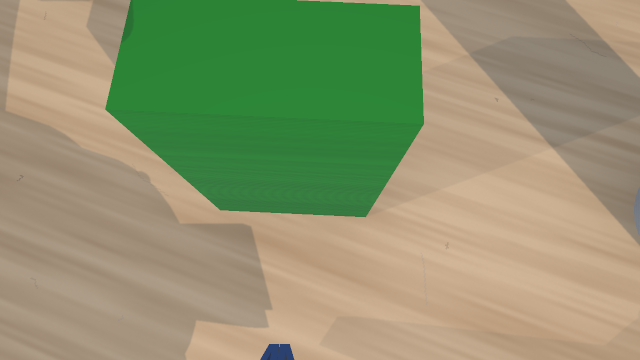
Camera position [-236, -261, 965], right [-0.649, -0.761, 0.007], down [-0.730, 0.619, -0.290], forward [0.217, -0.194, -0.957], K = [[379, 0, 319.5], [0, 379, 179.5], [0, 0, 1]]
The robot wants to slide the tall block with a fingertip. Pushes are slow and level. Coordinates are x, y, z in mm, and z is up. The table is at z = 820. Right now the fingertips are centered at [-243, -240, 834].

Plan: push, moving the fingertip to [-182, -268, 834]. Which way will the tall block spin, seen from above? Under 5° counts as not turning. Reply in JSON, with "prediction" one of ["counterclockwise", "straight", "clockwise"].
{"prediction": "clockwise"}
